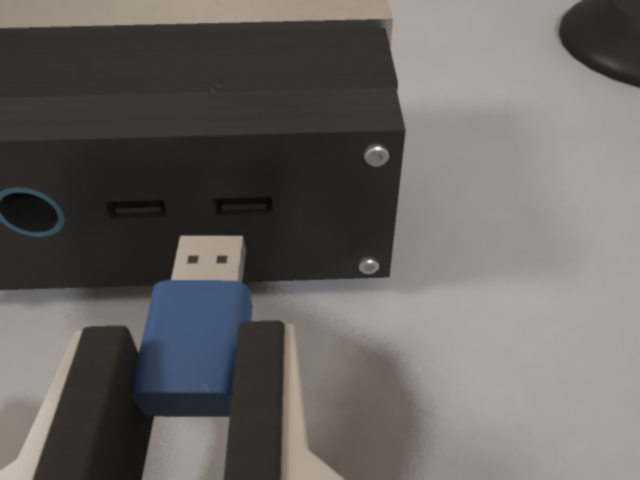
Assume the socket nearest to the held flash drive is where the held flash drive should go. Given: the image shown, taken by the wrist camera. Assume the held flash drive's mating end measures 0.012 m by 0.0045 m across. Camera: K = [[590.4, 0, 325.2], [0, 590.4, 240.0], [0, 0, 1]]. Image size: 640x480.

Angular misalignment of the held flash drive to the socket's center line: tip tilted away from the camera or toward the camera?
Toward
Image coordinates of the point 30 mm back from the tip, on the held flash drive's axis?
x=189, y=390
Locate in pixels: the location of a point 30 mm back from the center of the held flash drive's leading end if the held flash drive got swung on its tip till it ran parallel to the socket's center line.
x=195, y=381
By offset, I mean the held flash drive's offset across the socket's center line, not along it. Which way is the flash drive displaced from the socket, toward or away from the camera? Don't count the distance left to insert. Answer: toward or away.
toward
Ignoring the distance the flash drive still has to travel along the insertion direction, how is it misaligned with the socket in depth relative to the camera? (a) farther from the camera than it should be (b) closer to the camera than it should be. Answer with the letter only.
b
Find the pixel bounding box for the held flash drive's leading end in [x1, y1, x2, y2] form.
[179, 234, 246, 249]
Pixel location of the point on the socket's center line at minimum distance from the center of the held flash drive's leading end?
x=238, y=261
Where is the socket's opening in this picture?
x=243, y=206
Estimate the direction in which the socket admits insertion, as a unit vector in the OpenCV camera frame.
[-0.04, -0.72, 0.69]
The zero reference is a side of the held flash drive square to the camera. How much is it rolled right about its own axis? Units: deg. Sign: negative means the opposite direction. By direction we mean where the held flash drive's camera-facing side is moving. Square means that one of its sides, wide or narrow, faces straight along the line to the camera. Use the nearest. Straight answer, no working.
-15
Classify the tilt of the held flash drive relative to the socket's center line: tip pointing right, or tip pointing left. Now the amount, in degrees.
Right, 2°
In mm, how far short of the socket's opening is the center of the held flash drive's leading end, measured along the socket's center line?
15.9 mm
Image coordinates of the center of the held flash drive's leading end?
x=213, y=242
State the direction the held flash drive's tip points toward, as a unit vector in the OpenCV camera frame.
[0.01, -0.79, 0.62]
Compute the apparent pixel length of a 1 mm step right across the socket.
4.7
